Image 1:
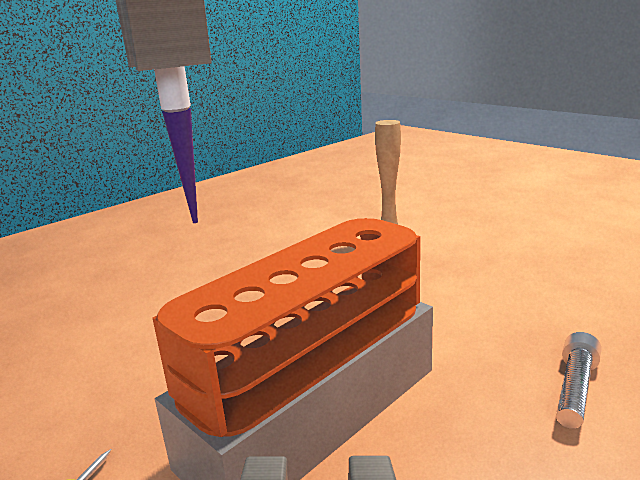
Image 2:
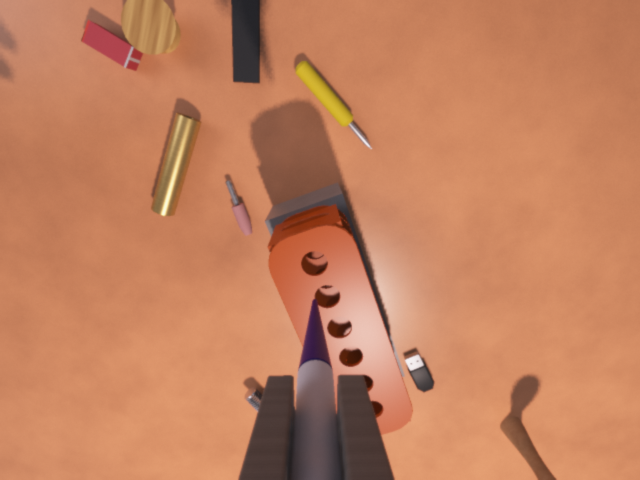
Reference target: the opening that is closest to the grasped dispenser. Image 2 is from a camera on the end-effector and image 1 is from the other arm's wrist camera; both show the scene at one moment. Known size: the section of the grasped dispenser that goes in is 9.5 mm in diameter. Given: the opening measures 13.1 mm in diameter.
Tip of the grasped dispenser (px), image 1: [195, 222]
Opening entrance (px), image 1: [210, 312]
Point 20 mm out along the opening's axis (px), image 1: [203, 267]
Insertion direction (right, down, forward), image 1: [0.06, 0.91, 0.40]
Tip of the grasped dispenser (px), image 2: [314, 301]
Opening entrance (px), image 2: [314, 263]
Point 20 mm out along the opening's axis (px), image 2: [314, 281]
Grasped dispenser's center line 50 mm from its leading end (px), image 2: [315, 398]
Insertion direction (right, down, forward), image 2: [-0.01, -0.31, 0.95]
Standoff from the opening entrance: 38.3 mm
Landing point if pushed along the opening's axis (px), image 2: [314, 263]
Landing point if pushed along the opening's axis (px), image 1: [210, 312]
